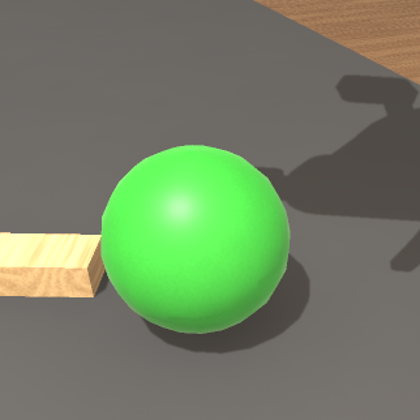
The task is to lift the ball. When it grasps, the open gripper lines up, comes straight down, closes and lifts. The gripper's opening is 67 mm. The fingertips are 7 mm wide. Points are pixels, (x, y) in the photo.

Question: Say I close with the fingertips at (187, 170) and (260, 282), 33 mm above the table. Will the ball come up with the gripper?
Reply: Yes.
